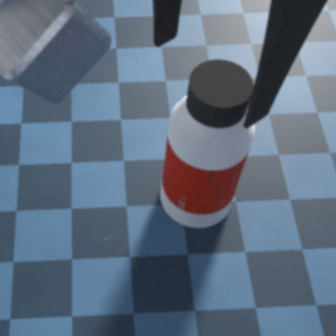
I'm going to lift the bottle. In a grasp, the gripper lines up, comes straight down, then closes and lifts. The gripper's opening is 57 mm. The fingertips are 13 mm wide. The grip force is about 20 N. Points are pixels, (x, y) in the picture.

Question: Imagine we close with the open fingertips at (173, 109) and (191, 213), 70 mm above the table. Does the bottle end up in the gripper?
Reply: No
